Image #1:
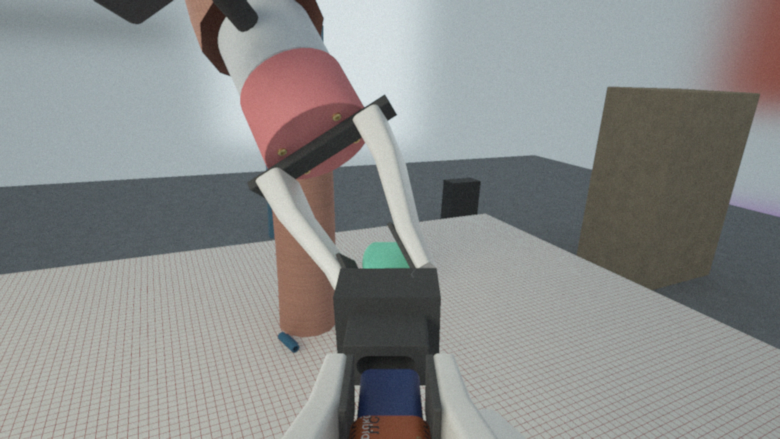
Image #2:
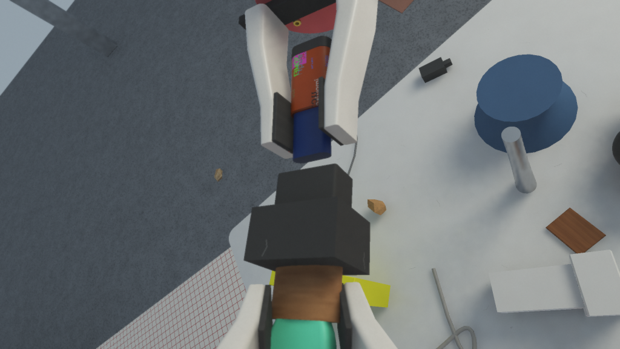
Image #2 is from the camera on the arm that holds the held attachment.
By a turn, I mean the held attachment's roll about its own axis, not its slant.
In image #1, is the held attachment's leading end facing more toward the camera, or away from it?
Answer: Toward

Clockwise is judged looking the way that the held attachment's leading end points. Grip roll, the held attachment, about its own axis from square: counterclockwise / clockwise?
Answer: Counterclockwise

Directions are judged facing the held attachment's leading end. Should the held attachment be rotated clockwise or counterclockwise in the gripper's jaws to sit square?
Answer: Counterclockwise

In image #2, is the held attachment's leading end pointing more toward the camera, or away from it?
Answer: Away
